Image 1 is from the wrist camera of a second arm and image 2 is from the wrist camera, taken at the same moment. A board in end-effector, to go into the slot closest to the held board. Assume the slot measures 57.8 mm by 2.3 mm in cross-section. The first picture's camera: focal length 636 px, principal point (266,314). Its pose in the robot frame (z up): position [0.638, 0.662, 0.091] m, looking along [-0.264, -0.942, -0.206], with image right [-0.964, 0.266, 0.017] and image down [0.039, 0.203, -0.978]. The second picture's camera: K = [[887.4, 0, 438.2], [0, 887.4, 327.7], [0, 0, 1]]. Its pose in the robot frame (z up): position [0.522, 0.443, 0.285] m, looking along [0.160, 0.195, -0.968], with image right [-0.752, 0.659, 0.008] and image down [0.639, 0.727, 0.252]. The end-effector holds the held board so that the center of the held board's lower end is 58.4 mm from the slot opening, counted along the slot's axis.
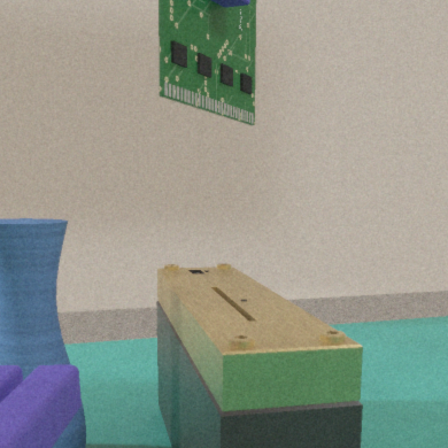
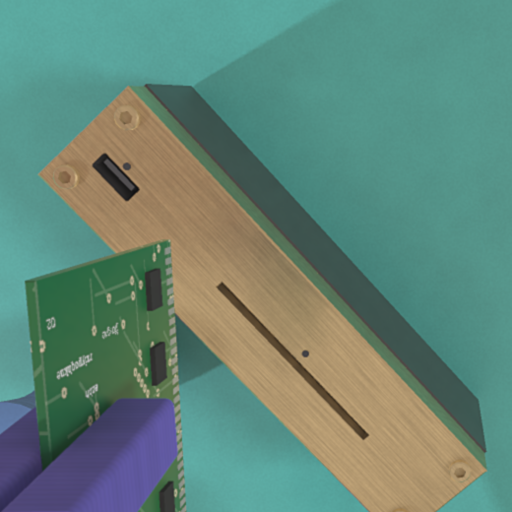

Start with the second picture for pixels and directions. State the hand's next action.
Tilt the board's tail end 3.3° down in the image, pivoting on its leading end. Roll it 41.2° counterclockwise, as seen from its tail end. Shift the board 15 mm right and 14 mm down in the image. Then guide it straight in.
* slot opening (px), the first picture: (231,301)
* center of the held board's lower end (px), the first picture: (212,112)
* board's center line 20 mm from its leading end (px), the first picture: (213,47)
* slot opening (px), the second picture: (294,363)
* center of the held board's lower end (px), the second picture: (175,379)
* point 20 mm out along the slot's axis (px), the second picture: (282,386)
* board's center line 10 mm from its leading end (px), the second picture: (158,393)
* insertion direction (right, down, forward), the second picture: [-0.01, -0.25, 0.97]
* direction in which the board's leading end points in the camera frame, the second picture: [0.02, -0.20, 0.98]
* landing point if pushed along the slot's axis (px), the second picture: (236,312)
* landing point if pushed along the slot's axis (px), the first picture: (212,290)
